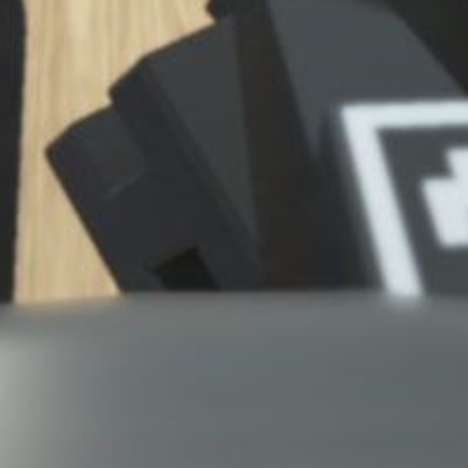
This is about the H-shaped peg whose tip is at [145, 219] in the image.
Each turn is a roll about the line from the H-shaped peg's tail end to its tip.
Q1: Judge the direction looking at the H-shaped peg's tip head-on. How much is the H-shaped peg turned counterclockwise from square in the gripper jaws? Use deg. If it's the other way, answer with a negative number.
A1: -26.6
